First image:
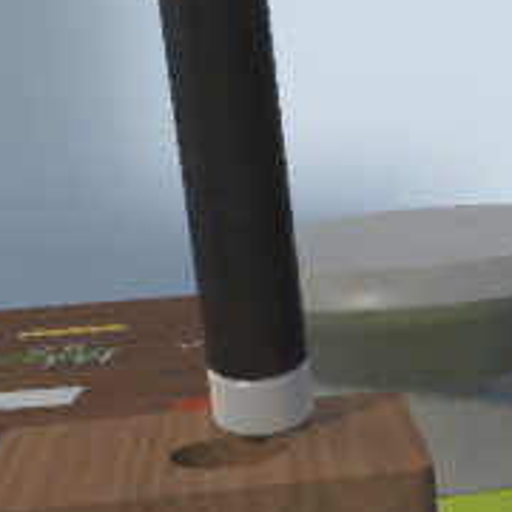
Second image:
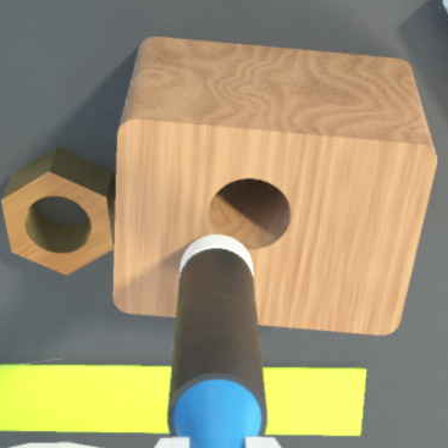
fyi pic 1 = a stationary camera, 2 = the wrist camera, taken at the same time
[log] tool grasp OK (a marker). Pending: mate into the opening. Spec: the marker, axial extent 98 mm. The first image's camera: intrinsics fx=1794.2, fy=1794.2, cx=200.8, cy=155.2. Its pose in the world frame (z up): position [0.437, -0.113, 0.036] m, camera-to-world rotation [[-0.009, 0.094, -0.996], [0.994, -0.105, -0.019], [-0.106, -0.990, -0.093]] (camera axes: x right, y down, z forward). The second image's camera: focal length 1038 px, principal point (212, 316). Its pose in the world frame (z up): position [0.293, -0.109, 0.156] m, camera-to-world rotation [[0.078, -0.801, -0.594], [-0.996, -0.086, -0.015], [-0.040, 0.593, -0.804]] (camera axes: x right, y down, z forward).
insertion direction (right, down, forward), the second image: [0.04, -0.59, 0.80]
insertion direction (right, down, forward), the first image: [0.11, 0.99, 0.09]
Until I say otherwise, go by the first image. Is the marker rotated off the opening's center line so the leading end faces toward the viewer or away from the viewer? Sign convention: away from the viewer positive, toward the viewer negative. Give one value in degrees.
15
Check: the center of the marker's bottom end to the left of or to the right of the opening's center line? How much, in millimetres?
6.0 mm right
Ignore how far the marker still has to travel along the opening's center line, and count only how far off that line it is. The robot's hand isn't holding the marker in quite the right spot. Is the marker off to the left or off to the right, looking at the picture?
It's off to the right.
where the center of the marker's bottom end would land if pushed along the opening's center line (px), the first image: (265, 426)
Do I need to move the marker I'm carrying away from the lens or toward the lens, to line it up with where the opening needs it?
I need to move it toward the lens.
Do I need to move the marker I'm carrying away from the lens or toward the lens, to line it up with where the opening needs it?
I need to move it toward the lens.
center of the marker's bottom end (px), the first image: (264, 414)
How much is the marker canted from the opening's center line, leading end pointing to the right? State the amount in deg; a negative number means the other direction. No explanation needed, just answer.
1
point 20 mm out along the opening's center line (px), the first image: (213, 316)
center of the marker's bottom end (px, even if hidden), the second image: (216, 267)
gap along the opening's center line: 1.9 mm
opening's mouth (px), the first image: (228, 451)
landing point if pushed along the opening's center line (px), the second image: (216, 262)
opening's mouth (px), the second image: (249, 214)
